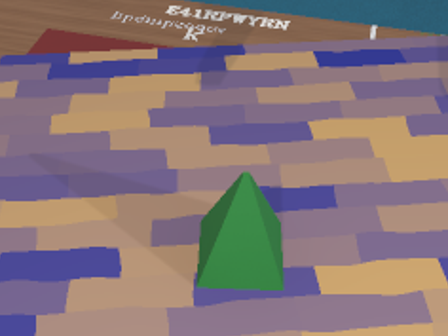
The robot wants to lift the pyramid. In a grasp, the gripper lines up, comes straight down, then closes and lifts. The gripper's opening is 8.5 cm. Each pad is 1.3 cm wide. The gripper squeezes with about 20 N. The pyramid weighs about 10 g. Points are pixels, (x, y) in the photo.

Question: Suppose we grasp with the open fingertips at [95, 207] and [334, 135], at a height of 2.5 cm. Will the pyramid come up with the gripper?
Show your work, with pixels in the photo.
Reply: Way in: clear.
Between the pads: nothing. They close 0.3 cm to the side of it.
Answer: No
